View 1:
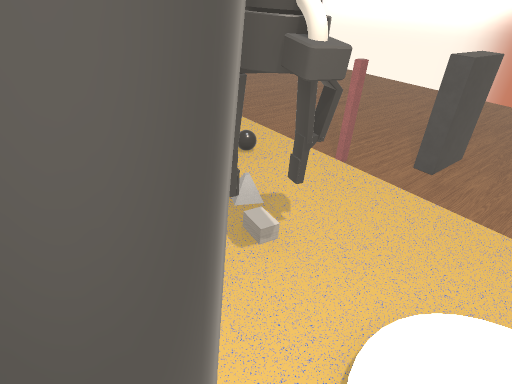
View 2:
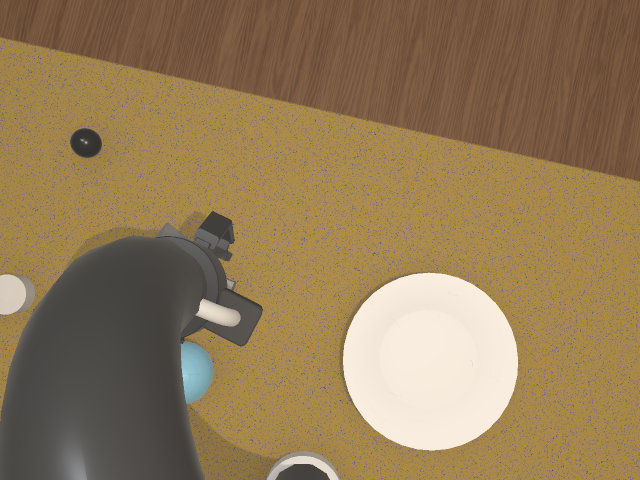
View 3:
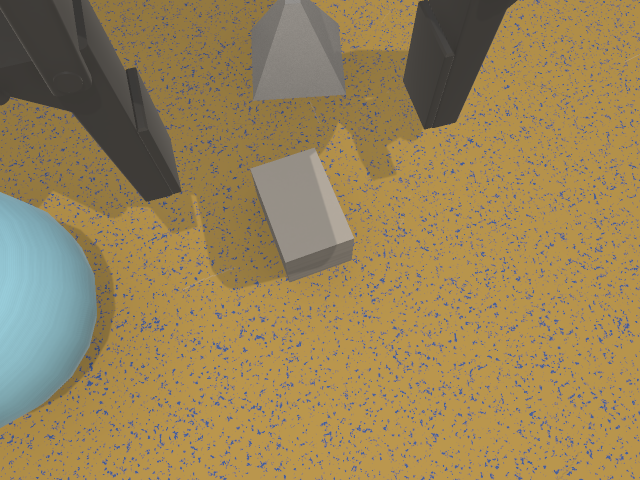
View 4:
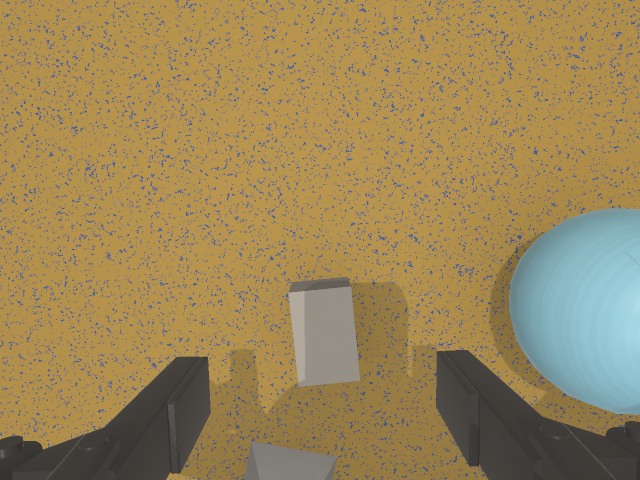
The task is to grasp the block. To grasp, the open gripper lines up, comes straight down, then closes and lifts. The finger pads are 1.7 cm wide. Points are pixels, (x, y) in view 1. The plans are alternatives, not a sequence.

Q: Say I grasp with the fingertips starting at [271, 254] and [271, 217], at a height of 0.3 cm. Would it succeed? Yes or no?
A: No

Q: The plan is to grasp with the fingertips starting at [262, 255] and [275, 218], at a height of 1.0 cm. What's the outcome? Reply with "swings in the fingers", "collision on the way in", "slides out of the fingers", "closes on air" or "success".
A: slides out of the fingers

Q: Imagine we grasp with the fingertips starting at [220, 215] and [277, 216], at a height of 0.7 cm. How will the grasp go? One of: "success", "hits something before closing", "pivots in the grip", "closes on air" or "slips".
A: slips

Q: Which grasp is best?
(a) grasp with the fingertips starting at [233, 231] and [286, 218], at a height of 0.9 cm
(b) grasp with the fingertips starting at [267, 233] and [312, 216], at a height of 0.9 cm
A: (a)

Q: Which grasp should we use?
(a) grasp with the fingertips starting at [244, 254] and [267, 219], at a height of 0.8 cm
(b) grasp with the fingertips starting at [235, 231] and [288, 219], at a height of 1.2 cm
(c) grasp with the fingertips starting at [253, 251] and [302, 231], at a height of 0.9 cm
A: (b)

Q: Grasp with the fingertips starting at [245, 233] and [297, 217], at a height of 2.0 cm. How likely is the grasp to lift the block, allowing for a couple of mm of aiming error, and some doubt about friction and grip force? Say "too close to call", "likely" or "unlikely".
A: too close to call

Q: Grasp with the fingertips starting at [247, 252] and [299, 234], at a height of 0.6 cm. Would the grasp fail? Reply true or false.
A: true
